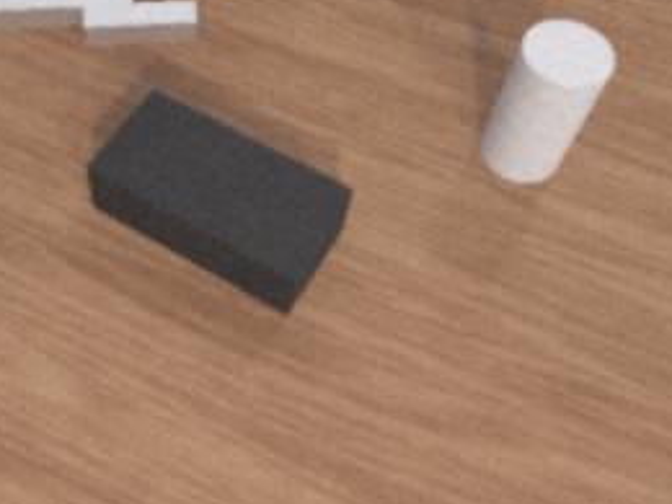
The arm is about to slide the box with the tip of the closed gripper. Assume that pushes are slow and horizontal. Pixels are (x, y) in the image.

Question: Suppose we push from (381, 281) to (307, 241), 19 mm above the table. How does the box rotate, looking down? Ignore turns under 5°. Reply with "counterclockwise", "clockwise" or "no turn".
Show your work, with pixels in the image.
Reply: In the image, it goes mostly left.
The center of mass is at (217, 198). Projected to the push's height, it's at (218, 193).
The push's line passes through the center of mass.
Pushing left, through the center of mass, slides it with almost no turn.
Answer: no turn
